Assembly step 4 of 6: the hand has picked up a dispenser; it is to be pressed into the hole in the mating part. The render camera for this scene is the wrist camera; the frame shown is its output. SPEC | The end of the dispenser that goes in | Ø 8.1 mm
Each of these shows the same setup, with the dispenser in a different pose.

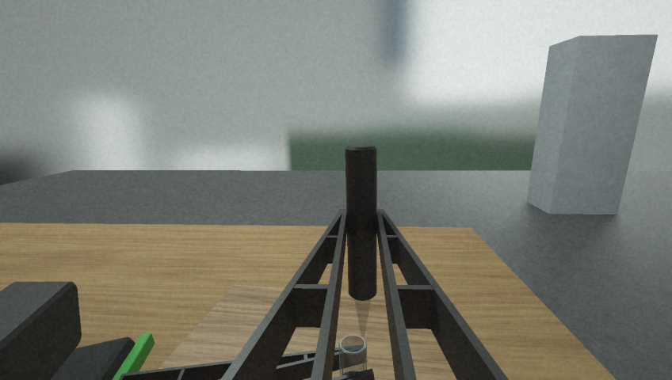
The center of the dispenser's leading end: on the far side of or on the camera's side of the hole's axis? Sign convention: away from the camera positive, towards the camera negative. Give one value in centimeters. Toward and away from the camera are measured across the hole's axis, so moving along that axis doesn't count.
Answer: -0.26

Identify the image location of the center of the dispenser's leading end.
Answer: (362, 335)

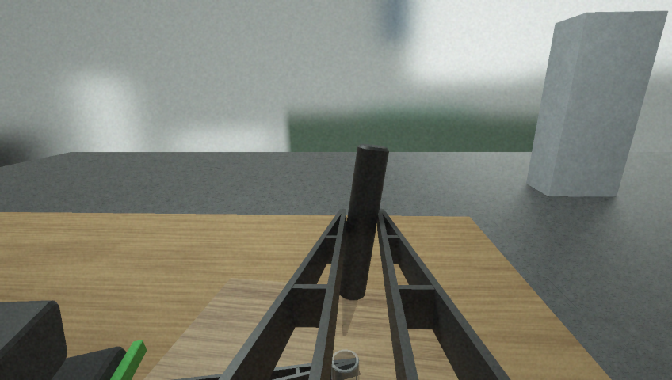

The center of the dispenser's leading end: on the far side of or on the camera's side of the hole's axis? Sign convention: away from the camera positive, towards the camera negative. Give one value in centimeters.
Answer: 0.20

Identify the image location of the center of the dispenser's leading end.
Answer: (344, 335)

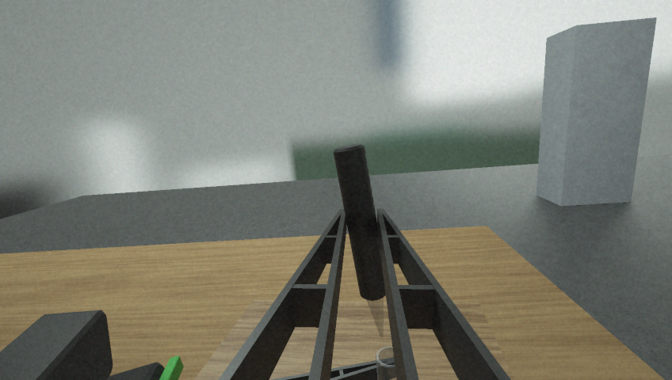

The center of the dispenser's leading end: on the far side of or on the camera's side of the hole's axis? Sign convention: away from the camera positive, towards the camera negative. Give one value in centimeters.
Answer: 0.12

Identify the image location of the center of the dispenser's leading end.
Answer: (381, 335)

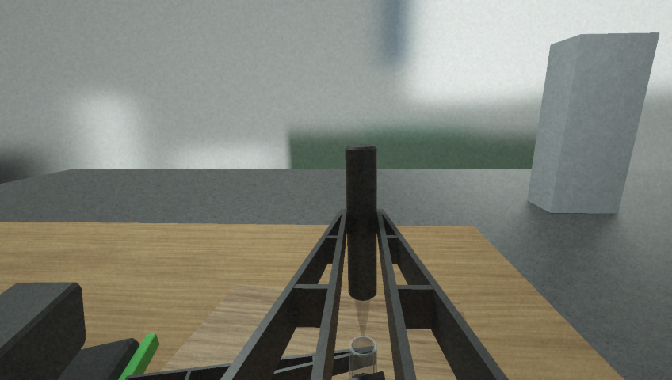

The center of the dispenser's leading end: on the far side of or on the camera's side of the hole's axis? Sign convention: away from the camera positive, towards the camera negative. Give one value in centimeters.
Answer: 0.00

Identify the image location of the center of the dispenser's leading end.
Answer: (362, 335)
